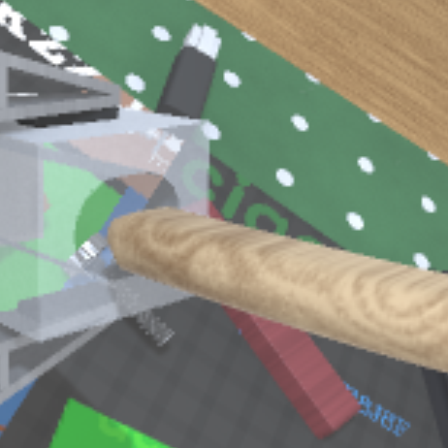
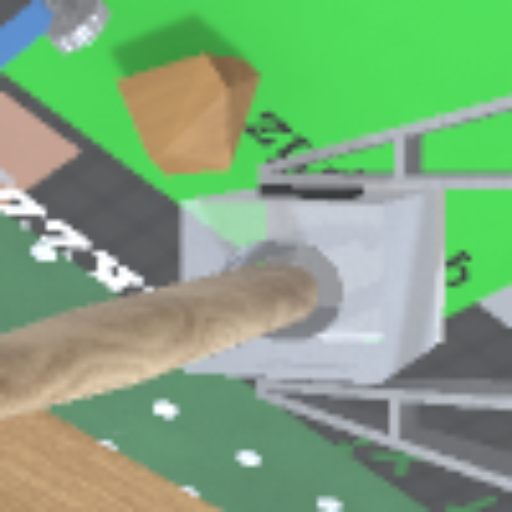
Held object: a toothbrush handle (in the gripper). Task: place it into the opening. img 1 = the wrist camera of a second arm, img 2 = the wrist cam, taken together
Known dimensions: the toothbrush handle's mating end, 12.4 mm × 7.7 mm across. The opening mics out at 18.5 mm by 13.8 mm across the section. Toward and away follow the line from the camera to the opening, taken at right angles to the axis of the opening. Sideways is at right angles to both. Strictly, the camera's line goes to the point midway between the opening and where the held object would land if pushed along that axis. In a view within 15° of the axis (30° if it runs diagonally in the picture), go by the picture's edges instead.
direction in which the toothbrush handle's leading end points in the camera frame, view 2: [0.49, 0.06, 0.87]
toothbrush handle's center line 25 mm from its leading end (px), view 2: (223, 308)
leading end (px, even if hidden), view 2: (284, 289)
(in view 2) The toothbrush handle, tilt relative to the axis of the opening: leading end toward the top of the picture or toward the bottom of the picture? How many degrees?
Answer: down, 0.7 deg
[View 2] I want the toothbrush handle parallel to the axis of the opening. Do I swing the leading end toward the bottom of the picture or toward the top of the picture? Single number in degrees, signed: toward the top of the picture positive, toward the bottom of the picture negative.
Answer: 0.7
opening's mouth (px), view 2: (279, 291)
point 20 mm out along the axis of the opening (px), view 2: (231, 308)
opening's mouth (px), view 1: (129, 226)
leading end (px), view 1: (128, 232)
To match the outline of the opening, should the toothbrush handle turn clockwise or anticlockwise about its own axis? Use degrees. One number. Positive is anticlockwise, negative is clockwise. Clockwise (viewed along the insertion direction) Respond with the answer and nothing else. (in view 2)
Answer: 2.2
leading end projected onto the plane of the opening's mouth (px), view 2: (286, 288)
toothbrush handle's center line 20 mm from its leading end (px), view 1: (248, 268)
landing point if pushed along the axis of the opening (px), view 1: (123, 230)
